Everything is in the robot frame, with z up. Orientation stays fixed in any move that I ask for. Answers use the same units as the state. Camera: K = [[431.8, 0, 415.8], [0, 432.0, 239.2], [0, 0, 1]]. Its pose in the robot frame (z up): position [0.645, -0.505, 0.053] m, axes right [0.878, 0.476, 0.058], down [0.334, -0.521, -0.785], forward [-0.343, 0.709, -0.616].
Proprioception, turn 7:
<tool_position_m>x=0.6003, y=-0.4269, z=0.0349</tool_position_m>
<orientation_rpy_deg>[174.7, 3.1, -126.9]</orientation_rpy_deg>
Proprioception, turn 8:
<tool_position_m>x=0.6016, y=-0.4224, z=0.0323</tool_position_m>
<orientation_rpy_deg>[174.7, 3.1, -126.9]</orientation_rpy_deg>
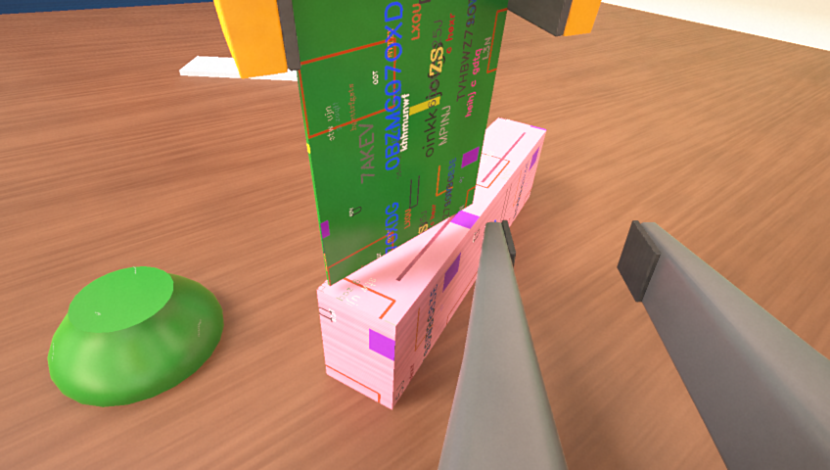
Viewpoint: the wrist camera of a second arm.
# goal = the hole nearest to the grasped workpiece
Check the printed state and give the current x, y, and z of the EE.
x=0.6016, y=-0.4224, z=0.0323
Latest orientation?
[174.7, 3.1, -126.9]
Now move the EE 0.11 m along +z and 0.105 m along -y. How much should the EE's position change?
x=0.0000, y=-0.1050, z=0.1100
